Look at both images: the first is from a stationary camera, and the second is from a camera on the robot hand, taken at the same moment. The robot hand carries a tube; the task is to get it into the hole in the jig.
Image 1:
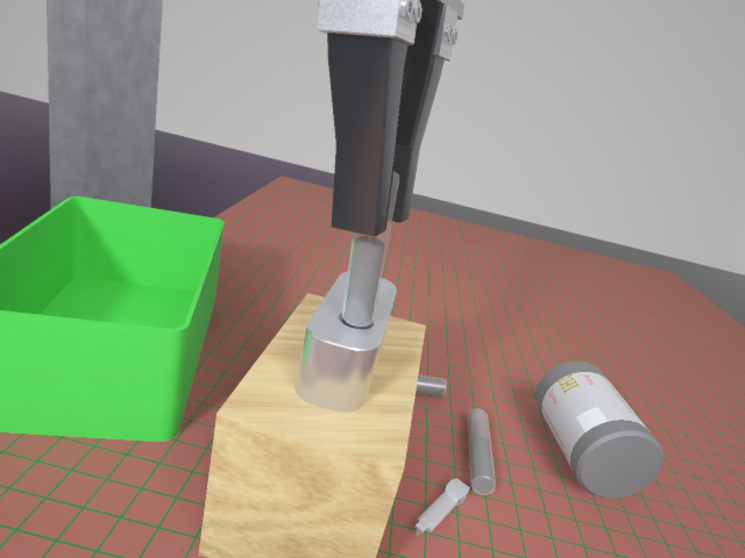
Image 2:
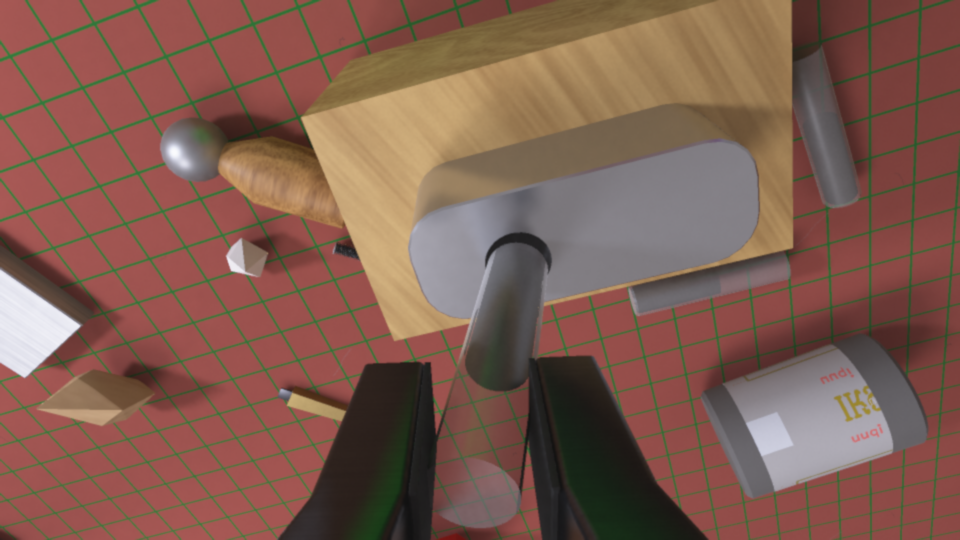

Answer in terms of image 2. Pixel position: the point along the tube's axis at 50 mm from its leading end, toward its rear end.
[487, 415]

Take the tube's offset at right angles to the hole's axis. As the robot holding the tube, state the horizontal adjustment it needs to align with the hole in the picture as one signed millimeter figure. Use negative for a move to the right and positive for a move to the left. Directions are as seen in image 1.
+0.6 mm

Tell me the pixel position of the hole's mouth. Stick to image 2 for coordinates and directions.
[518, 262]

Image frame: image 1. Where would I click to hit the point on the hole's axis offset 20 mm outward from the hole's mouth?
[366, 278]

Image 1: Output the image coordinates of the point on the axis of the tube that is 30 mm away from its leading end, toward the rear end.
[367, 258]

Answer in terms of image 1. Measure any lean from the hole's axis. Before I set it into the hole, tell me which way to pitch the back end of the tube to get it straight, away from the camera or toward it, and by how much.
Away from the camera by 9°

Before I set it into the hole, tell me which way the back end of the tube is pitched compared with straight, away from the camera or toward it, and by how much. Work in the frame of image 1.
Toward the camera by 9°

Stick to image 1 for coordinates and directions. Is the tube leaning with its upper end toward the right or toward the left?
Its upper end is leaning toward the left.

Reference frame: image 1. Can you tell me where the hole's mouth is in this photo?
[356, 320]

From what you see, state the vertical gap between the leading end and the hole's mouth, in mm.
1.3 mm

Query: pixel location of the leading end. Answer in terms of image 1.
[358, 318]

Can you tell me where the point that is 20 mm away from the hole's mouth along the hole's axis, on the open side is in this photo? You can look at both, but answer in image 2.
[526, 309]

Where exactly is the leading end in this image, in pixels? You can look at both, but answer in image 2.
[517, 267]

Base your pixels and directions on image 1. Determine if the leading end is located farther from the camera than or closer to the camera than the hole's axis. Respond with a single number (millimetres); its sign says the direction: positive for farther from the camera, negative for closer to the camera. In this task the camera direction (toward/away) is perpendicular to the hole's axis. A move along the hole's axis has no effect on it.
-0.4

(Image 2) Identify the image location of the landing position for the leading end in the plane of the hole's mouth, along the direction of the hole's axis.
[517, 265]

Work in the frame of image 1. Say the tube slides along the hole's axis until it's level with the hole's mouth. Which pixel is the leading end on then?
[357, 320]
